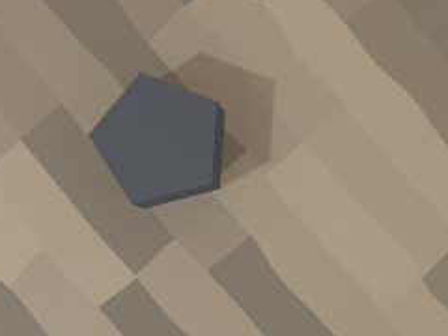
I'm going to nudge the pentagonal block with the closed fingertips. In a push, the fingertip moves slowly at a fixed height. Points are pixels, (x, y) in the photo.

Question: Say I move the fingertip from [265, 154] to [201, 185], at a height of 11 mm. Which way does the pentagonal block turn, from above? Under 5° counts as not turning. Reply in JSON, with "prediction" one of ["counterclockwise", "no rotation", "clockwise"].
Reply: {"prediction": "clockwise"}
